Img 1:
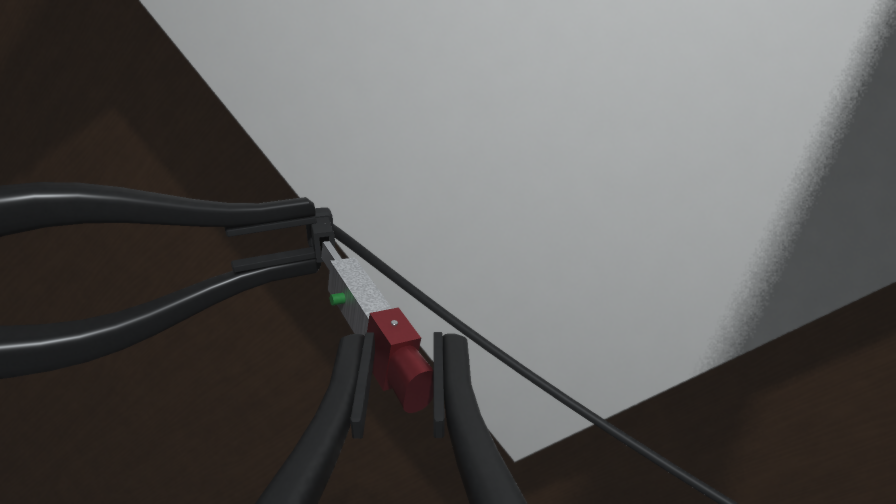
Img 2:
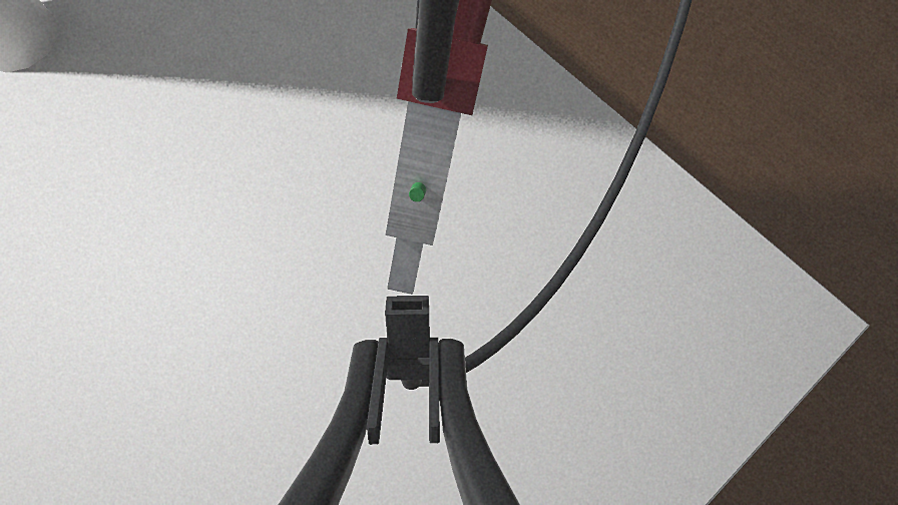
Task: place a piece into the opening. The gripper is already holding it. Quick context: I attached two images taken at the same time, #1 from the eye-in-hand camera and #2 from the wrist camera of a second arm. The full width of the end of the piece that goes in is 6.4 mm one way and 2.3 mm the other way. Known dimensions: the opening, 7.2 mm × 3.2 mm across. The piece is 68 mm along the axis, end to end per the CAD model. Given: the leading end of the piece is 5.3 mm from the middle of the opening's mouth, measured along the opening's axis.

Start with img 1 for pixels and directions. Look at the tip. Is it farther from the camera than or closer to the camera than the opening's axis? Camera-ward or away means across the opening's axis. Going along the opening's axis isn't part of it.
Closer
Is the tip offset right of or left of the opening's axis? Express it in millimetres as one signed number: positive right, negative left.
0
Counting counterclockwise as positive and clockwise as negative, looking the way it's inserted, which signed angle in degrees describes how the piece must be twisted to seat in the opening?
7°
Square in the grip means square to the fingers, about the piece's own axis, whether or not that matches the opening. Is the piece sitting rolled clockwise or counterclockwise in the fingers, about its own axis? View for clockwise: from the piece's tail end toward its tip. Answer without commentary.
Clockwise
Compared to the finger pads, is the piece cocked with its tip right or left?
Left
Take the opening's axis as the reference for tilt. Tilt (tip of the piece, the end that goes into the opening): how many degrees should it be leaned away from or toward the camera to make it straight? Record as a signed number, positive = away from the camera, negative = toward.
14°
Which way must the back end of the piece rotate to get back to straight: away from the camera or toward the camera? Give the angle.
Toward the camera, 14°
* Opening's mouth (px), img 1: (325, 247)
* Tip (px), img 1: (325, 249)
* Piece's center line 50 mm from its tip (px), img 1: (388, 344)
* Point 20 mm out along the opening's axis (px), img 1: (331, 270)
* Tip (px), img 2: (400, 289)
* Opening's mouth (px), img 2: (407, 304)
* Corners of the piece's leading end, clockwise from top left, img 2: (388, 284), (414, 290), (412, 294), (386, 289)
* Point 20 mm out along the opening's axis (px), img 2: (403, 240)
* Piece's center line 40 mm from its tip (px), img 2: (431, 127)
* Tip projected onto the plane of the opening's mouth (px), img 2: (401, 305)
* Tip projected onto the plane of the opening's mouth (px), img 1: (323, 243)
